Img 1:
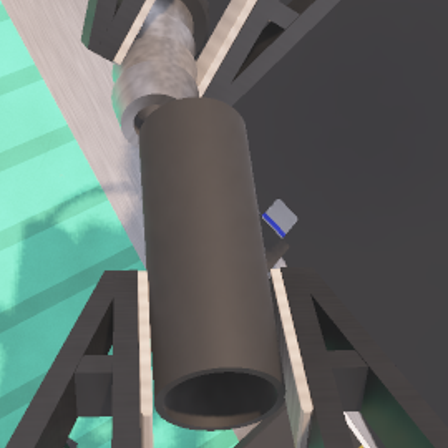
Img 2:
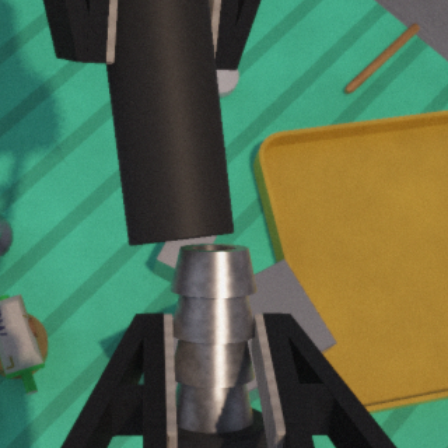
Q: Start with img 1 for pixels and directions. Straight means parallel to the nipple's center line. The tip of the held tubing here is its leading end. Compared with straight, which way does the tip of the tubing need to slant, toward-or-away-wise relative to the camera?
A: Away from the camera
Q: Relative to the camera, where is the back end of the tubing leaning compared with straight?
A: Away from the camera
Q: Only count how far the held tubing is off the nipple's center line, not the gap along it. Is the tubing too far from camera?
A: Yes
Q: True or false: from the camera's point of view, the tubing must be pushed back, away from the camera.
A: False
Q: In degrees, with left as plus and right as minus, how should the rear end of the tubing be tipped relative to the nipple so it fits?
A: +2°
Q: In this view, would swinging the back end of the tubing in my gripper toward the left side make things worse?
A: No
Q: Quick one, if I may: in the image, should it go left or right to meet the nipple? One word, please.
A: left
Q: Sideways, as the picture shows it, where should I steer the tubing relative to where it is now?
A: Further left
